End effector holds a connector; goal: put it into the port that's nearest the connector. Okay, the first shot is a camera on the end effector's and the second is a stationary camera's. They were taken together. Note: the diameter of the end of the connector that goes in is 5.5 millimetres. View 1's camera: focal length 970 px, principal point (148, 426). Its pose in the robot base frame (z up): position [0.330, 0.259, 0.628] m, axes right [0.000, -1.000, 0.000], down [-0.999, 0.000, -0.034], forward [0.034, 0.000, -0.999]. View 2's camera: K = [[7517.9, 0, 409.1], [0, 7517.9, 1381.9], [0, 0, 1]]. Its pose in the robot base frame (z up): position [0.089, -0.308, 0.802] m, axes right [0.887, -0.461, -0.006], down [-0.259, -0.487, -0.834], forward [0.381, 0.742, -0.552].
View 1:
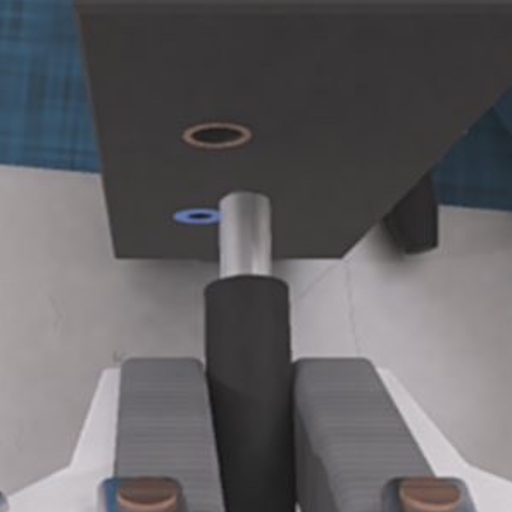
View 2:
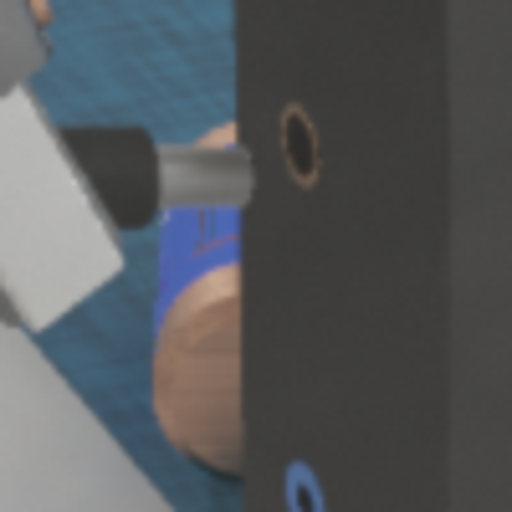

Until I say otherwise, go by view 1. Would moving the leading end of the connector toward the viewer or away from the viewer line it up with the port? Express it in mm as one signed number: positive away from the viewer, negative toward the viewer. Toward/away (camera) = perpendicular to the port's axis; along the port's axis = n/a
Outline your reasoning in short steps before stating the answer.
View 1: tip at (244, 197), port at (217, 135)
View 2: tip at (246, 175), port at (300, 145)
Let g be the gap along the axis, d the offset away from view 1's camera, and s the offset to the right in view 1
s ≈ 3.0 mm
In view 1 it looks 6.6 mm out along the axis: 0.95 g + 0.32 d = 6.6
In view 2 it looks 1.6 mm across the axis (down is positive): 0.93 d + 0.37 s = 1.6
Solving: g = 6.8 mm, d = 0.5 mm
=> -0.5
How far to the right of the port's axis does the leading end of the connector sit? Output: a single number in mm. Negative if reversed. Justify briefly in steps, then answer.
Tip at (244, 197), port at (217, 135)
Gap along the axis ≈ 6.9 mm
Pushed straight in, it lands at (243, 136)
Its miss has a component of 26.7 px to the right
Scale that way ≈ 9.04 px/mm
Offset = 26.7 / 9.04 = 3.0 mm
=> 3.0
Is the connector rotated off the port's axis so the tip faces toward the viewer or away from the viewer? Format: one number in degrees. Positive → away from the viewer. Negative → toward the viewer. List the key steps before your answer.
If it were straight, the connector would be seen about 75° from end-on
It's seen about 64° from end-on
Its rear end leans 75 - 64 = 11° toward the viewer, so its tip points away from the viewer
=> 11
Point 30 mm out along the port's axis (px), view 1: (217, 404)
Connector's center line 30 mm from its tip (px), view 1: (250, 462)
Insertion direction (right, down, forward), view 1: [0.00, -1.00, 0.03]
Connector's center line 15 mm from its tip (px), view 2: (96, 178)
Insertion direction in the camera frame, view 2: [0.89, -0.26, 0.38]
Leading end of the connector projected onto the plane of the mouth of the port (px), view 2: (315, 160)
